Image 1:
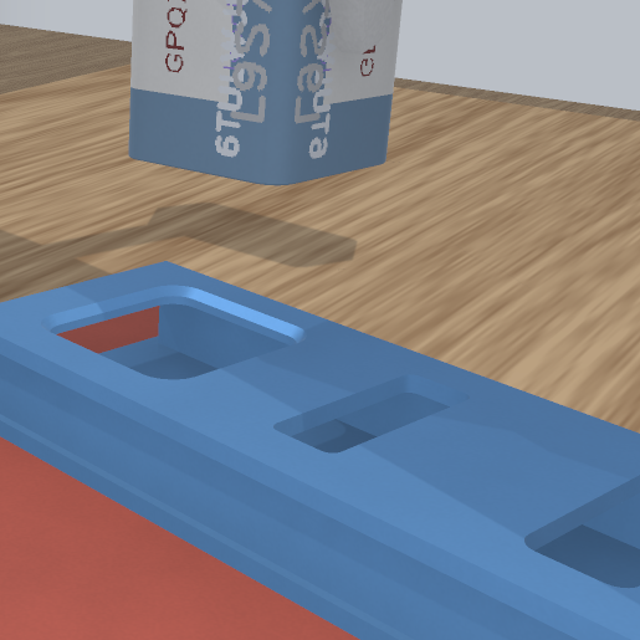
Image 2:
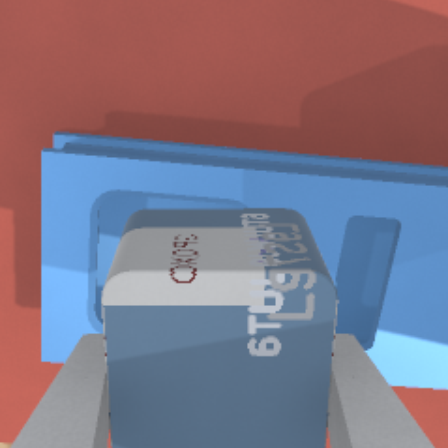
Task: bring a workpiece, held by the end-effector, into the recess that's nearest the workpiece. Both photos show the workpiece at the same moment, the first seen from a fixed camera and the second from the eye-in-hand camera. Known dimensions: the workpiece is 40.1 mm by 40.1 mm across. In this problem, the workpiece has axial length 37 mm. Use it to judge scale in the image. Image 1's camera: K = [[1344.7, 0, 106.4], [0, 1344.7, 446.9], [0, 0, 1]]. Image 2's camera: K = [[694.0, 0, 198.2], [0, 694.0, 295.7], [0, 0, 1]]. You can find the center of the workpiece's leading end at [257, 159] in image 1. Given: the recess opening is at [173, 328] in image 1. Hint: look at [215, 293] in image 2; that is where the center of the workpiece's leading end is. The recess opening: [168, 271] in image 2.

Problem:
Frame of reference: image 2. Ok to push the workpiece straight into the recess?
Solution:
No. Tilt the workpiece's tail end 2 deg further from the camera, pivoting on its leading end. Turn it 6 deg clockwise, as seen from its tail end. Shift the workpiece 11.6 mm to the left and 10.2 mm further from the camera. Then slide it straight in.
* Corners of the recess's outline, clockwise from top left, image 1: [39, 321], [177, 284], [308, 334], [168, 380]
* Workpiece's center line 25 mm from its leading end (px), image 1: [265, 30]
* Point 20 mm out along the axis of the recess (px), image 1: [177, 238]
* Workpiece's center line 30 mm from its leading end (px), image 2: [218, 356]
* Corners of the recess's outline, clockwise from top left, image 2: [98, 195], [250, 208], [232, 339], [93, 329]
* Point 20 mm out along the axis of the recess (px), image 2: [167, 302]
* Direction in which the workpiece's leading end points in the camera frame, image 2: [0.01, -0.40, 0.92]
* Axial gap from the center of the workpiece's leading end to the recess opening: 37.0 mm
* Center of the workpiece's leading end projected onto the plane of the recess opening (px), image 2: [209, 235]
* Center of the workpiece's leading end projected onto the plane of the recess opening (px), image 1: [244, 330]
